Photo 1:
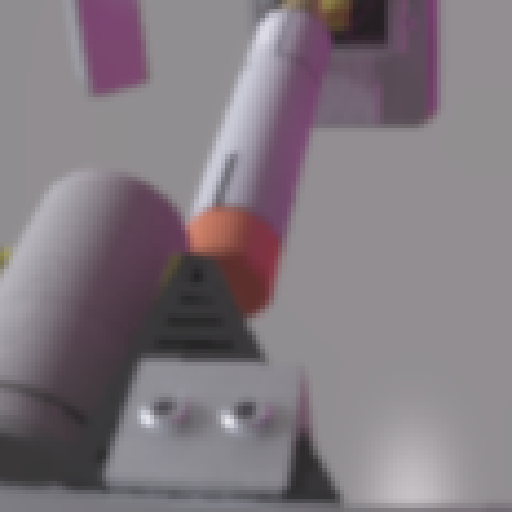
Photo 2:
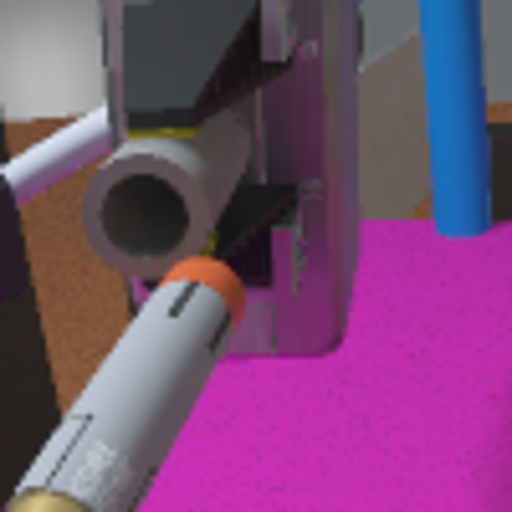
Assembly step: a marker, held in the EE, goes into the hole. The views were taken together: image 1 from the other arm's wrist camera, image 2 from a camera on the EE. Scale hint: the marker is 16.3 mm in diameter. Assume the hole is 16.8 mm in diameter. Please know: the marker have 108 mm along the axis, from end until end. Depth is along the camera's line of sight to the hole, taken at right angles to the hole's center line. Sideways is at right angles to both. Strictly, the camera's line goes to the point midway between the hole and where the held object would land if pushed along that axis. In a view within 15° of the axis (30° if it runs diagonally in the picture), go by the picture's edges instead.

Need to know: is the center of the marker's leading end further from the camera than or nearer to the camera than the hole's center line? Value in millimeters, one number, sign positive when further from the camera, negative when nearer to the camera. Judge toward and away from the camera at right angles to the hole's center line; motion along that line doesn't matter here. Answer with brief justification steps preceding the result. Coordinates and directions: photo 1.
Photo 1: leading end at (221, 289), hole at (114, 238)
Photo 2: leading end at (205, 296), hole at (144, 217)
Let g be the gap along the axis, d the offset away from photo 1's camera, and s the offset to the right in photo 1
s ≈ 18.3 mm
In photo 1 it looks -0.2 mm out along the axis: 0.65 g - 0.76 d + 0.07 s = -0.2
In photo 2 it looks 17.8 mm across the axis (right is positive): 0.45 d + 0.9 s = 17.8
Solving: g = 1.2 mm, d = 3.0 mm
Answer: 3.0

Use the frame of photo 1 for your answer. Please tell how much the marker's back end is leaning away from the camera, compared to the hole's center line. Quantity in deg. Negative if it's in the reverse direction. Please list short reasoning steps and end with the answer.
Leading end at (221, 289)
50 mm back along its center line: (274, 107)
If it were straight, that would be at (268, 128)
The difference has a component of 22.3 px nearer to the camera
At about 4.42 px/mm, that's 22.3 / 4.42 = 5.0 mm
Its back end leans asin(5.0 / 50) = 6° that way, so its leading end points further from the camera
Answer: -6

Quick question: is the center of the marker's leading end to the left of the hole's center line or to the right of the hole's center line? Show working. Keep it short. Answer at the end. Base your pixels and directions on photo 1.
Leading end at (221, 289), hole at (114, 238)
Gap along the axis ≈ 1.4 mm
Pushed straight in, it lands at (220, 294)
Its miss has a component of 119.0 px to the right
Scale that way ≈ 6.52 px/mm
Offset = 119.0 / 6.52 = 18.3 mm
Answer: Right
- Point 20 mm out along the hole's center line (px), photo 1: (145, 167)
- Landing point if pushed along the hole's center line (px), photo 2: (207, 293)

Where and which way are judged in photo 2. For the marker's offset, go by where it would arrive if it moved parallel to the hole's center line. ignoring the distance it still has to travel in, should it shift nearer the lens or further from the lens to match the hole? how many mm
nearer the lens, 7.0 mm

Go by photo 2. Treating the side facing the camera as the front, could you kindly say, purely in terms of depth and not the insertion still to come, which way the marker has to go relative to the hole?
Toward the front
